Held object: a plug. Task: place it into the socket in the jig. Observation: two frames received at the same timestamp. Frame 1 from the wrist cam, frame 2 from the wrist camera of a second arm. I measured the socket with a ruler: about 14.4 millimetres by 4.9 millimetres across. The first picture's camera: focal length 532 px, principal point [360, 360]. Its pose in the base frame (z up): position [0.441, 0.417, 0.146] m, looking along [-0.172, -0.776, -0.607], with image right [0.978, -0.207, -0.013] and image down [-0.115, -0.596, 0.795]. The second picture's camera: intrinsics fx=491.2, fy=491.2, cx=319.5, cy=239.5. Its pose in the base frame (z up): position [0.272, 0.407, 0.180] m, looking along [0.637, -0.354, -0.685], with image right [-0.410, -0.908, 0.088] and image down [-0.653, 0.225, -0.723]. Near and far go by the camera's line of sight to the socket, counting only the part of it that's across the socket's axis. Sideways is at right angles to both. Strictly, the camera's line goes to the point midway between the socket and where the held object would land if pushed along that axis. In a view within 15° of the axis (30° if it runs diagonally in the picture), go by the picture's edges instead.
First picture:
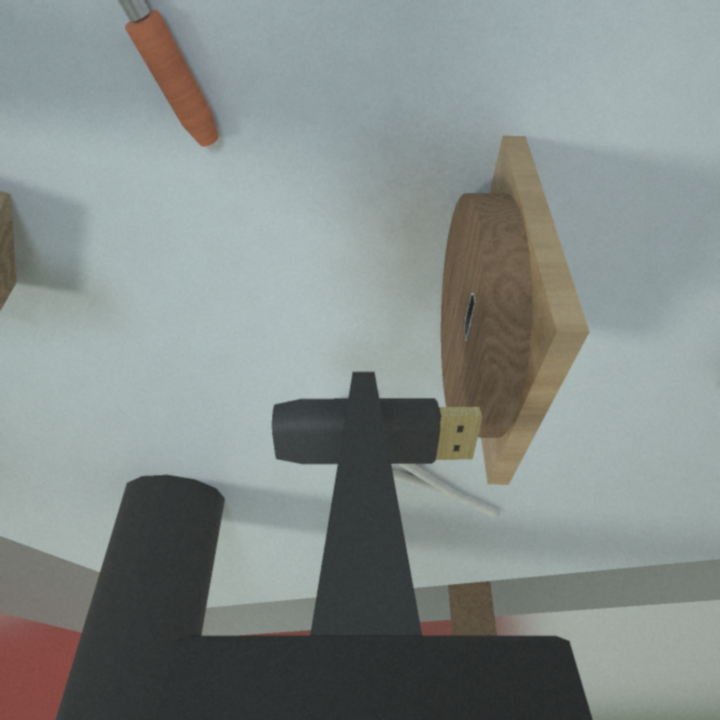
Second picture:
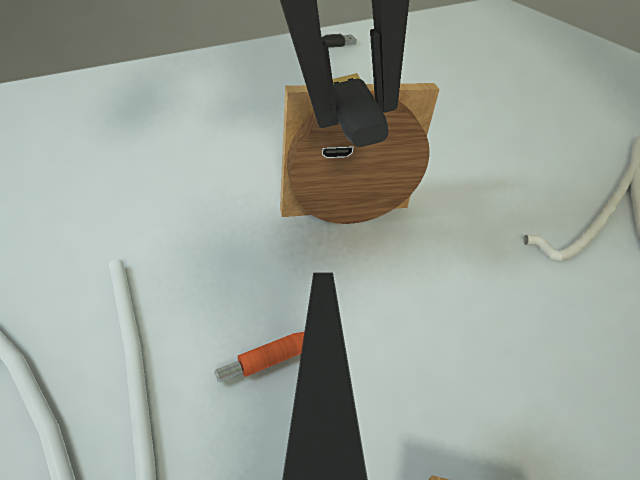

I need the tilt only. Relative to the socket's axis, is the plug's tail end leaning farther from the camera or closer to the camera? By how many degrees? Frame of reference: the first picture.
2 deg closer
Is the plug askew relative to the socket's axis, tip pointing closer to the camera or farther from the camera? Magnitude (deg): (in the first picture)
2 deg farther
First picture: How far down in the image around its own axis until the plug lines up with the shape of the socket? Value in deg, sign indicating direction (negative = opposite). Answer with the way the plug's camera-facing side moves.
13
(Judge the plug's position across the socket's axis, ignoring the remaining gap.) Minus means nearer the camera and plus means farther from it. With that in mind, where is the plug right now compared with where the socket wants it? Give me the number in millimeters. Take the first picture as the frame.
-25.4 mm
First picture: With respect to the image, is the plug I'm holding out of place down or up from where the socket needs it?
down
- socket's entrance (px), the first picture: [469, 314]
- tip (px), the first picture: [476, 431]
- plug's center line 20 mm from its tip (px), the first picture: [386, 431]
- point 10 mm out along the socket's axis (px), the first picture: [432, 314]
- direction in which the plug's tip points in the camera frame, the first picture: [1.00, 0.00, 0.02]
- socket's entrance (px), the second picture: [337, 152]
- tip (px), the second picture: [341, 81]
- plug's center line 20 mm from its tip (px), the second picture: [353, 103]
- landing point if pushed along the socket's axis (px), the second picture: [339, 78]
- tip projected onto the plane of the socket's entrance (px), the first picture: [490, 431]
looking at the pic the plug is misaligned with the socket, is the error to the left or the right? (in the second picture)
to the right
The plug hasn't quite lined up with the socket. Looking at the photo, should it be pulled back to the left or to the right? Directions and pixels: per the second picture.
It should be pulled back to the left.
